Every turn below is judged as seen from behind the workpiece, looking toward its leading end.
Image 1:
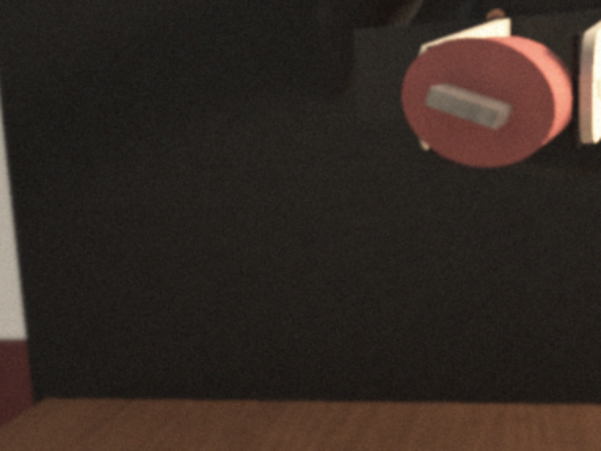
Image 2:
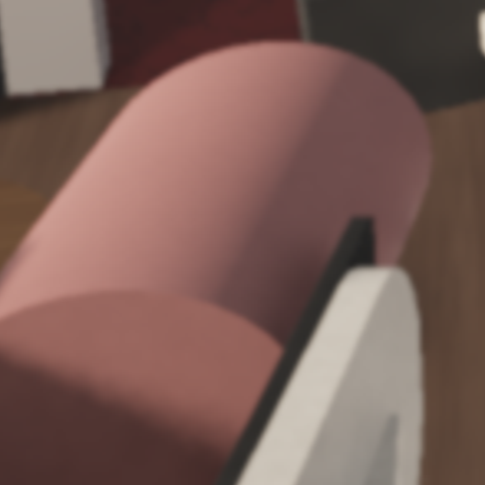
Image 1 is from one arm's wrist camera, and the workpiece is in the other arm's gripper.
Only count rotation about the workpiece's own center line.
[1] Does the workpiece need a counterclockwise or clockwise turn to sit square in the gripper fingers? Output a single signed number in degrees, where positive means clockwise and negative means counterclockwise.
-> 21.0
